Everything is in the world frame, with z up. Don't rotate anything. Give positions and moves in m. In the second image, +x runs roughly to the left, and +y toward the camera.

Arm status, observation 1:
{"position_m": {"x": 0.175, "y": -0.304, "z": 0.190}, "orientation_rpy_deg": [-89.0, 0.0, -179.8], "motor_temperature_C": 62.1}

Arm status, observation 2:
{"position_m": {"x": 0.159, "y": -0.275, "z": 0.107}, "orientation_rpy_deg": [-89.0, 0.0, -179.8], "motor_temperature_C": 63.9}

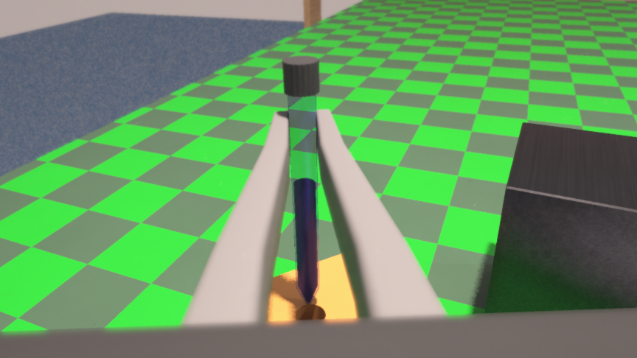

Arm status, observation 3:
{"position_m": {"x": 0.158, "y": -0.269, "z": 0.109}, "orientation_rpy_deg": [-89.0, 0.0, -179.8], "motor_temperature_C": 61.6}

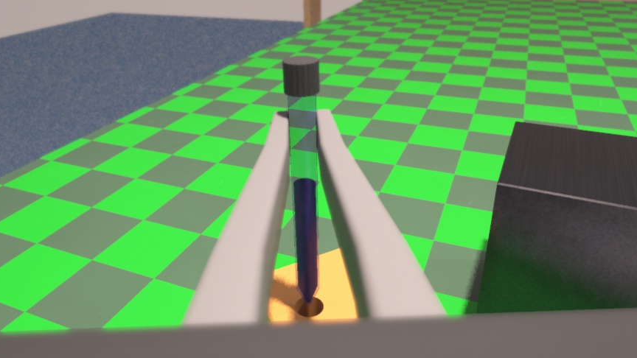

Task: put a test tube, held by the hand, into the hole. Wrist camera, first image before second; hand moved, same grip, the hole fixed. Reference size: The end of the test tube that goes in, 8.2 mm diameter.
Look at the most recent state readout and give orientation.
[-89.0, 0.0, -179.8]
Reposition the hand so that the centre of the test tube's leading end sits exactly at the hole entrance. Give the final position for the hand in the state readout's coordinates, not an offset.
{"x": 0.158, "y": -0.269, "z": 0.107}
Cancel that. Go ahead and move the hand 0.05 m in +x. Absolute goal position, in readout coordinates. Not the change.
{"x": 0.208, "y": -0.269, "z": 0.109}
